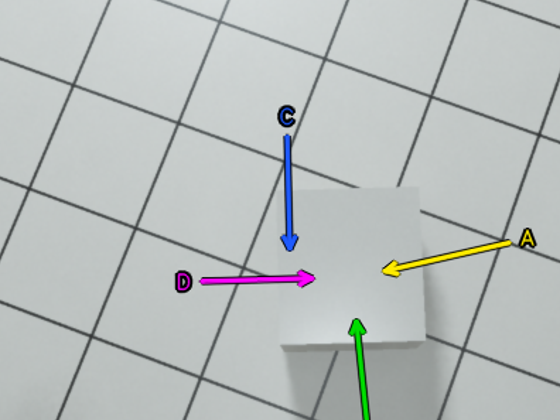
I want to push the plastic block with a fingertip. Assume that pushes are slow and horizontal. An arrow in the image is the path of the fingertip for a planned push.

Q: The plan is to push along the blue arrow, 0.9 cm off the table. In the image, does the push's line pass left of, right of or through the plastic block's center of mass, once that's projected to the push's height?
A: Left of it

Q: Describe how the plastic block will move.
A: It slides, and turns counterclockwise by about 25° (seen from above).
